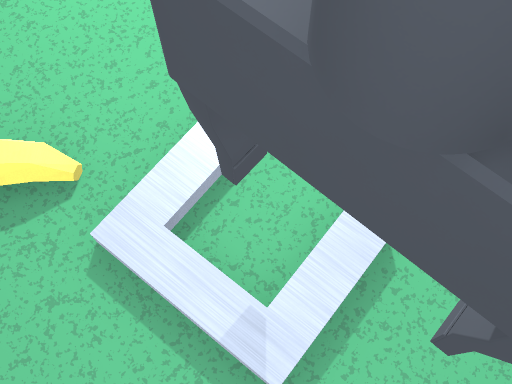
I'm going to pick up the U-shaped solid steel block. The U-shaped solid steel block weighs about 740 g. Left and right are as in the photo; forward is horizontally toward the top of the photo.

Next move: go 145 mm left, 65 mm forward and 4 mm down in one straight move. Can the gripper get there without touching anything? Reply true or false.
true
